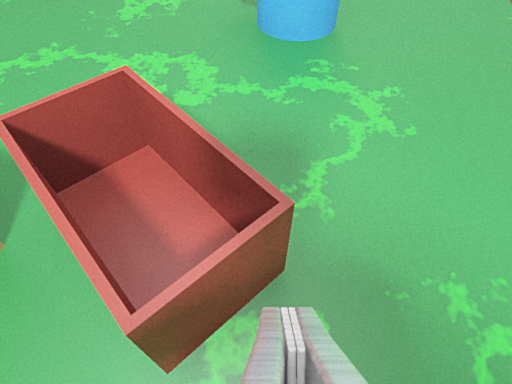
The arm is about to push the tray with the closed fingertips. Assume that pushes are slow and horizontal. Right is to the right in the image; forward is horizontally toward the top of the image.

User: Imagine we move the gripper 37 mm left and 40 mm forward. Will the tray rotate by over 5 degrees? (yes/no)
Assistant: no
